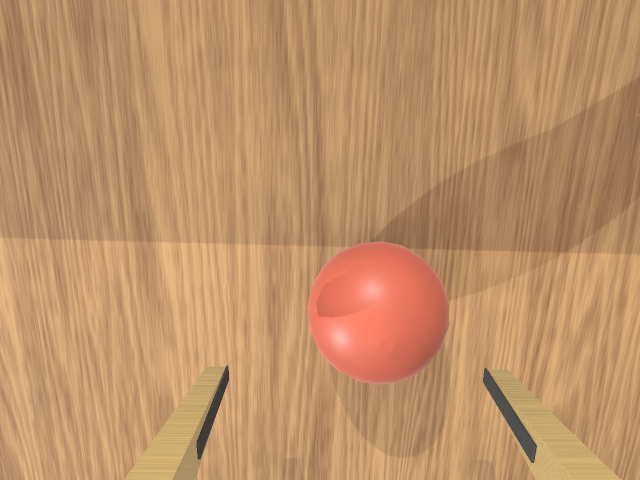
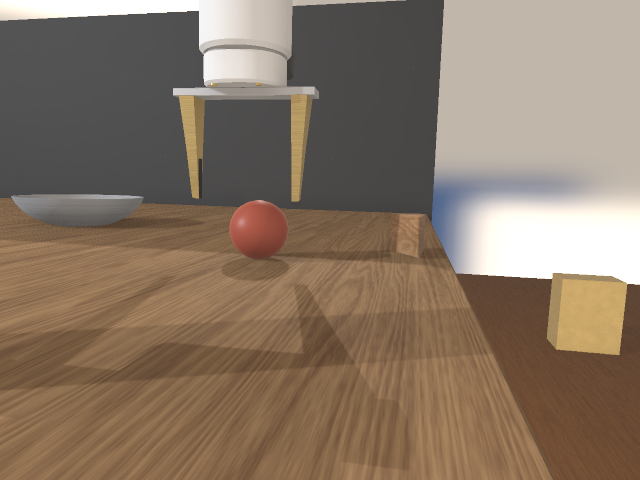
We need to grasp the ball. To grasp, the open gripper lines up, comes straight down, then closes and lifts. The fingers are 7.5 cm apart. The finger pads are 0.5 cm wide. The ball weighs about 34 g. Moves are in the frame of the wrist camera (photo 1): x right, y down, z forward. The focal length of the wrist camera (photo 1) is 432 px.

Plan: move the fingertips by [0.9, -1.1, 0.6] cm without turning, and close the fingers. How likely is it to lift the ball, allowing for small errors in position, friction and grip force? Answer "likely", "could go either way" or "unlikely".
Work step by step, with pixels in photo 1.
Open fingertips: [263, 329] and [506, 331]
Their height above the table: 3.9 cm
Way in: clear.
The fingers overlap it by 0.8 cm from their tips.
They meet a corner or a slope.
That's too steep for friction to hold.
Answer: unlikely

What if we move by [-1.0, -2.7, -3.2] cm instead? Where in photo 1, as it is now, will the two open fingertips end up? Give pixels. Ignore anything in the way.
[151, 292] and [492, 295]

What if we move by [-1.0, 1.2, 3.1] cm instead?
[219, 380] and [424, 382]

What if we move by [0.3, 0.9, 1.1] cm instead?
[246, 388] and [479, 390]

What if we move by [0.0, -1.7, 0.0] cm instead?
[228, 315] and [483, 317]
